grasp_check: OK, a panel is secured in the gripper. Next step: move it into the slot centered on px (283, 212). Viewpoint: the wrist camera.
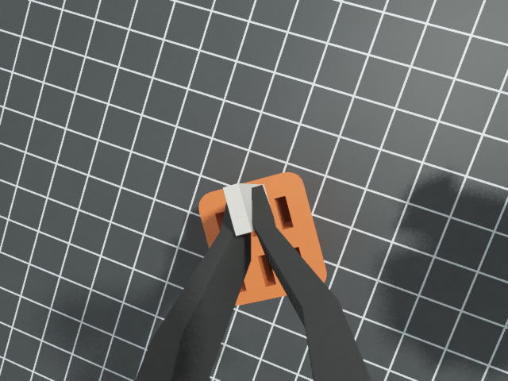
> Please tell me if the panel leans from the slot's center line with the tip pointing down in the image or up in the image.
down
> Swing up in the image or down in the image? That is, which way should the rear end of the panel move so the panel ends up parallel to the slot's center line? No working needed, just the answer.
down
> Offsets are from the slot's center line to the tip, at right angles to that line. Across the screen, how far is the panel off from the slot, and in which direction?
13.5 mm to the left
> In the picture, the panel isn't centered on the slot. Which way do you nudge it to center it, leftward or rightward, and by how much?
Rightward, 13.5 mm
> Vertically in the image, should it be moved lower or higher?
Lower
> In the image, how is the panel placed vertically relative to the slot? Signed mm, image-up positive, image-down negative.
+7.7 mm
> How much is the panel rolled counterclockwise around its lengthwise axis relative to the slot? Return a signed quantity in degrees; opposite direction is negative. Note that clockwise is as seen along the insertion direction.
0.8
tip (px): (263, 201)
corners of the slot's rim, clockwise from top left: (274, 198), (285, 195), (293, 227), (282, 229)
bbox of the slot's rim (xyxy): [274, 195, 293, 229]
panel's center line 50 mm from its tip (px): (250, 205)
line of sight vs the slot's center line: 7.5°
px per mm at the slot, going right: 1.5
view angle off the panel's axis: 7.9°
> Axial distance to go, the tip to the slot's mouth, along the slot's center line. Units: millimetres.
Unclear from nearly end-on: about 0 to 8 mm. A side view would settle it.
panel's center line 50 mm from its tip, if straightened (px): (252, 209)
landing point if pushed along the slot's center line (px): (263, 200)
